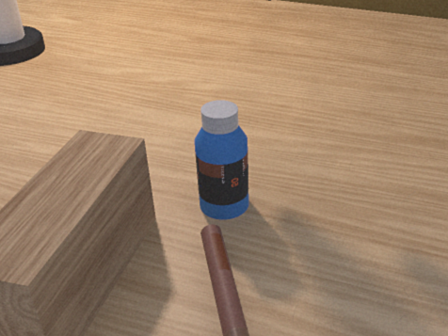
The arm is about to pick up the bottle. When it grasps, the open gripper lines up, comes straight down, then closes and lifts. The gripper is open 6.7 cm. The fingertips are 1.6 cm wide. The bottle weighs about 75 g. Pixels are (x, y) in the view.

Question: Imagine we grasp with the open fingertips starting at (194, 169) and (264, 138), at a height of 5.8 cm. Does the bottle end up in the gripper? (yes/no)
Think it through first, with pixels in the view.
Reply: Way in: clear.
The fingers overlap it by 3.4 cm from their tips.
Width at the pads: 4.0 cm
Once gripped, the pads press on it about 10° from head-on.
Weight: about 75 g
Center of mass: (222, 164), 1.1 cm horizontally from the middle of where it's gripped
The pads can hold that.
Answer: yes
